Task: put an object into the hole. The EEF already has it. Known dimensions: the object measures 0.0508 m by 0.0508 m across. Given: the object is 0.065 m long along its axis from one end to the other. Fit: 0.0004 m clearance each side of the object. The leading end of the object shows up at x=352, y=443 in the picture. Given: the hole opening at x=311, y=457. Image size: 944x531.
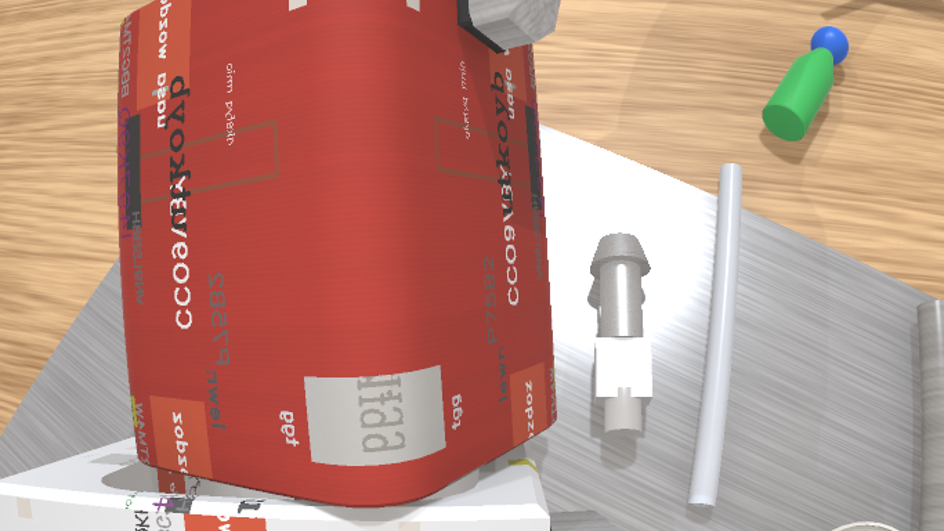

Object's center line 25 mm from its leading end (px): x=340, y=277

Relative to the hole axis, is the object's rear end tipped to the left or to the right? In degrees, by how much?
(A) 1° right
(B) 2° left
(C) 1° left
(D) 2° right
B

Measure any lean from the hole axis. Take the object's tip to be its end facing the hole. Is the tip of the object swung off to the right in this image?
Yes.

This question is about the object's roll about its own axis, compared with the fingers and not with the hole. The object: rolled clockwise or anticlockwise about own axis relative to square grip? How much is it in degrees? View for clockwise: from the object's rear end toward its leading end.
0°
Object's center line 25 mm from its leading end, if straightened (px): x=346, y=277
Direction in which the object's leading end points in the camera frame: [0.06, 1.00, -0.01]
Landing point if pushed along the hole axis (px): x=353, y=458

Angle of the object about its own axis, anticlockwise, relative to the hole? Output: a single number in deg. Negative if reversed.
-27

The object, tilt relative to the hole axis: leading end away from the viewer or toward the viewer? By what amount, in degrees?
3° away
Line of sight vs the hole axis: 79°

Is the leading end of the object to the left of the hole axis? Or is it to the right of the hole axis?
Right

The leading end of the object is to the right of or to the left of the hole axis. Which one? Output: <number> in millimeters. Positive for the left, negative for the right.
-6.3
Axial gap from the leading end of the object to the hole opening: 2.4 mm

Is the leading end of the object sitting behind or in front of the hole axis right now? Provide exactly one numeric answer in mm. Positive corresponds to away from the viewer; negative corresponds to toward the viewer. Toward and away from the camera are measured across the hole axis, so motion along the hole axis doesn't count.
-1.8
